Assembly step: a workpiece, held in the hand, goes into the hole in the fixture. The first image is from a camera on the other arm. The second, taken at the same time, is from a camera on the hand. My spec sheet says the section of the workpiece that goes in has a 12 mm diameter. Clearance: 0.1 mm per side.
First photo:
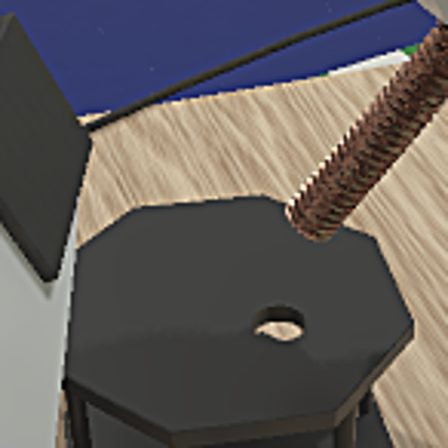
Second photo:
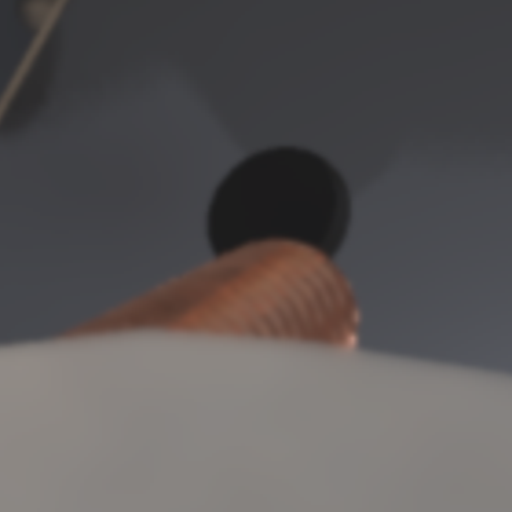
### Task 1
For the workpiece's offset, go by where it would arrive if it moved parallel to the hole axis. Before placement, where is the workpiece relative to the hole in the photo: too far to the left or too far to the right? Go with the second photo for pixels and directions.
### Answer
It's too far to the left.
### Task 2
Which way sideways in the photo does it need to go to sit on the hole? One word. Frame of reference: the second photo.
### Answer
right
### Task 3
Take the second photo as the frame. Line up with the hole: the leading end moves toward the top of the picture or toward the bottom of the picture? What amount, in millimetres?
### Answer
Up, 2.5 mm
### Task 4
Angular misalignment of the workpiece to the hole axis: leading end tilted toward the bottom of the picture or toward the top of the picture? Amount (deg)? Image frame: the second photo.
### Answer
Up, 2°
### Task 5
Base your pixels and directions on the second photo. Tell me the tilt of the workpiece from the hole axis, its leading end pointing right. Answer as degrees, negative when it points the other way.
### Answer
33
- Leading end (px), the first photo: [307, 222]
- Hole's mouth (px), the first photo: [279, 322]
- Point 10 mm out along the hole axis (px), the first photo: [279, 288]
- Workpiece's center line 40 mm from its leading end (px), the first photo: [418, 90]
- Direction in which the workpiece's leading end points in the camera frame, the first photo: [-0.54, 0.75, 0.38]
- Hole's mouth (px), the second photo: [278, 218]
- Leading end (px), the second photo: [280, 316]
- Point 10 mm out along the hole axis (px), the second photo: [306, 240]
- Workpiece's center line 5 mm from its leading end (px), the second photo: [255, 331]
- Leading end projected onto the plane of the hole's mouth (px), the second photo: [209, 245]
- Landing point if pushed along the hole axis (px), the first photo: [305, 317]
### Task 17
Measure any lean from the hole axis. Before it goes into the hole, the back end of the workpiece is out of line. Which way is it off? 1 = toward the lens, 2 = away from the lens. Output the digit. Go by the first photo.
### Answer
1
